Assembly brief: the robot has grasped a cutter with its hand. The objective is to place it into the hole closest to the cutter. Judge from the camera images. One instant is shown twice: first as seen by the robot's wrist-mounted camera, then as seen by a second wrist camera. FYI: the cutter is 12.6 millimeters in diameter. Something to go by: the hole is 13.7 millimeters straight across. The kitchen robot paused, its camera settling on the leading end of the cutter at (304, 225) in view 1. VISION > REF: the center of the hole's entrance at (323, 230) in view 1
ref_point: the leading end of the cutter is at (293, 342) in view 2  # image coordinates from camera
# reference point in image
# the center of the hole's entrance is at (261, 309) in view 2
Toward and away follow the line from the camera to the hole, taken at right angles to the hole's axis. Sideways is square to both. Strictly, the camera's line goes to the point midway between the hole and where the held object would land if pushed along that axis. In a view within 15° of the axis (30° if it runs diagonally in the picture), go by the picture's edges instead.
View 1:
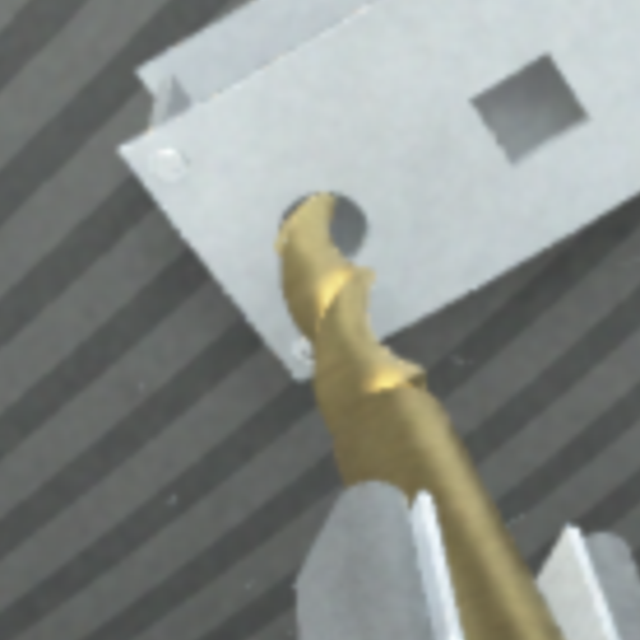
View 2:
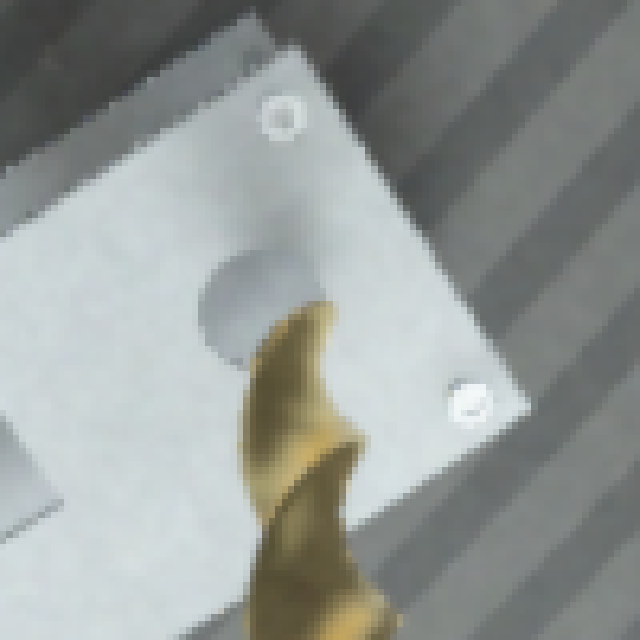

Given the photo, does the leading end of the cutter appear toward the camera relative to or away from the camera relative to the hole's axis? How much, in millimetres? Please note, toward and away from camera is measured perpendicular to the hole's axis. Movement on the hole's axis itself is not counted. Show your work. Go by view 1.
View 1: leading end at (304, 225), hole at (323, 230)
View 2: leading end at (293, 342), hole at (261, 309)
Let g be the gap along the axis, d the offset away from view 1's camera, and s the offset to the right in view 1
s ≈ -2.8 mm
In view 1 it looks -1.1 mm out along the axis: 0.49 g + 0.87 d + 0.01 s = -1.1
In view 2 it looks 4.8 mm out along the axis: 0.29 g - 0.86 d - 0.42 s = 4.8
Solving: g = 3.3 mm, d = -3.1 mm
Final answer: Toward, 3.1 mm
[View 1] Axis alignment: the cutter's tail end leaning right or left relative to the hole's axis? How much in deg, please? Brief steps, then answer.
Leading end at (304, 225)
50 mm back along its center line: (361, 364)
If it were straight, that would be at (312, 423)
The difference has a component of 52.1 px right
At about 8.55 px/mm, that's 52.1 / 8.55 = 6.1 mm
Its tail end leans asin(6.1 / 50) = 7° that way, so its leading end points left
Final answer: Right, 7 degrees
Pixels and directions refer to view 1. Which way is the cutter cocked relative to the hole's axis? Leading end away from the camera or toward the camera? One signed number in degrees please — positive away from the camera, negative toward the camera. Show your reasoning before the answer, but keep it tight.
If it were straight, the cutter would be seen about 29° from end-on
It's seen about 21° from end-on
Its tail end leans 29 - 21 = 8° toward the camera, so its leading end points away from the camera
Final answer: +8
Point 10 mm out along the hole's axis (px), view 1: (325, 263)
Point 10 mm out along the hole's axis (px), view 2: (275, 333)
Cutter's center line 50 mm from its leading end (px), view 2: (318, 589)
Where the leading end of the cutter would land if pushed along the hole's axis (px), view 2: (288, 334)
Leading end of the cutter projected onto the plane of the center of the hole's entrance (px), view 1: (304, 214)
